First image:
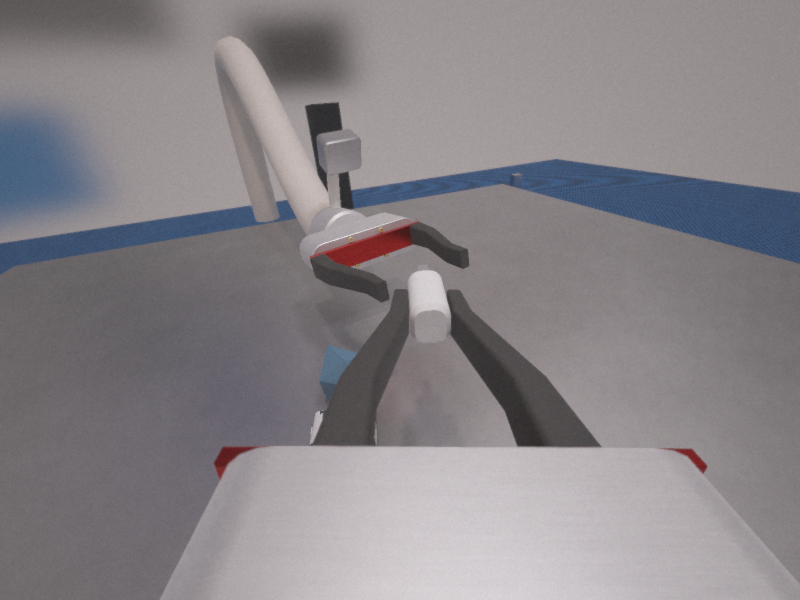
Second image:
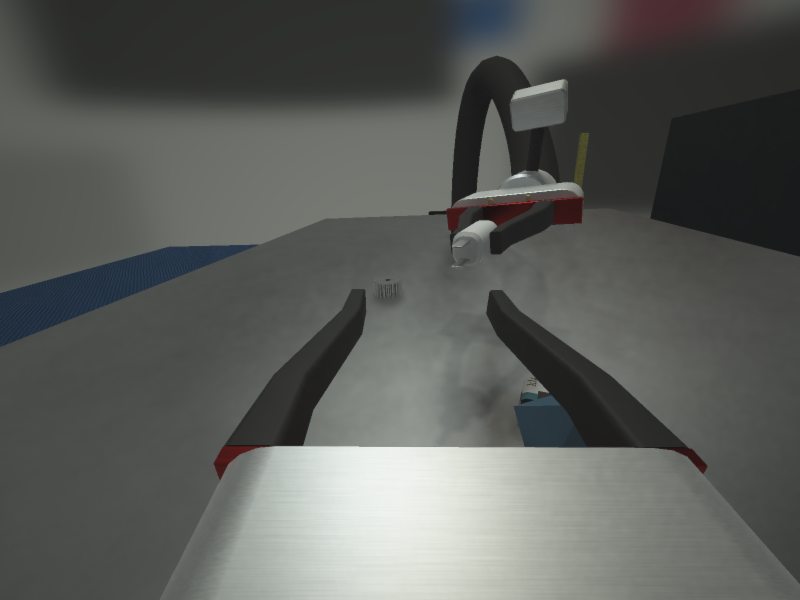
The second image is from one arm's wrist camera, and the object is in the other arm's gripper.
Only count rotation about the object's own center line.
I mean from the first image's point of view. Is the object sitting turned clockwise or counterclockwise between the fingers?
counterclockwise

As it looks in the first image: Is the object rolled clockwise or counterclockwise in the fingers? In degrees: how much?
6.0° counterclockwise

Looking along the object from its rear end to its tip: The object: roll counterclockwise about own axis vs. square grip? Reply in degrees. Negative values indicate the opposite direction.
6.0

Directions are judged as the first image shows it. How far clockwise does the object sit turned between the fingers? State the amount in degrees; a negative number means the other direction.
-6.0
